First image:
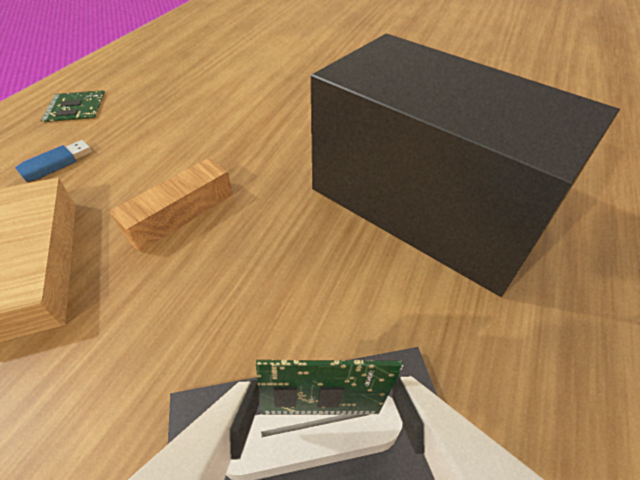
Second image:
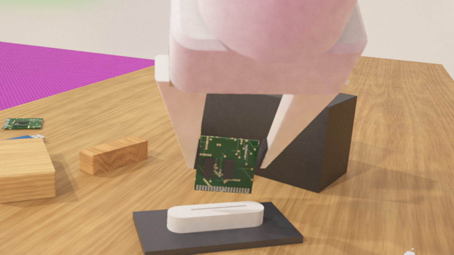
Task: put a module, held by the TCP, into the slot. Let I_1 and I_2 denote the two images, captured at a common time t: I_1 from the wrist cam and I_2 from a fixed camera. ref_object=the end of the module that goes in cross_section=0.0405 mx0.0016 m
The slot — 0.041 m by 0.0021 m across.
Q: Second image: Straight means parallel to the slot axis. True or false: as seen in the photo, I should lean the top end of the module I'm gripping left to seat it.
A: True
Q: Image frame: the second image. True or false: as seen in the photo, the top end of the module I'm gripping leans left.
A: False
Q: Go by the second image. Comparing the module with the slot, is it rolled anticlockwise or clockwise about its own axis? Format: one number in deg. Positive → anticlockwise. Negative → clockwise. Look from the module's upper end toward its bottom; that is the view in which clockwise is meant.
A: -10
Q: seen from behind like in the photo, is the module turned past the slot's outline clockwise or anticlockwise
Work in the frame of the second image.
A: clockwise
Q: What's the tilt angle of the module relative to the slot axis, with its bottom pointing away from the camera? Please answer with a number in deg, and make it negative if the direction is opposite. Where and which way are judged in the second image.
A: -1
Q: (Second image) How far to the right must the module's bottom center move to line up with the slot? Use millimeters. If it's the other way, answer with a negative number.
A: -1.5
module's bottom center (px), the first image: (320, 412)
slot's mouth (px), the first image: (316, 422)
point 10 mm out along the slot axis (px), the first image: (316, 413)
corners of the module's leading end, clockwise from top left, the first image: (262, 410), (377, 410), (378, 414), (262, 415)
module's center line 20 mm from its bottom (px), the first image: (325, 389)
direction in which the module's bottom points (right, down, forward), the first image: [-0.07, 0.67, 0.74]
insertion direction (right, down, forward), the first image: [-0.01, 0.66, 0.75]
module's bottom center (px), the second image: (222, 191)
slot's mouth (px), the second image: (219, 207)
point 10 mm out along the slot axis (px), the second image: (220, 194)
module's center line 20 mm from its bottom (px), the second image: (226, 164)
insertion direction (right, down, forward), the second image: [-0.07, 0.96, 0.27]
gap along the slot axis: 12.1 mm
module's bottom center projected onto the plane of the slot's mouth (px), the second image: (221, 207)
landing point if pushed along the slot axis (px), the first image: (320, 423)
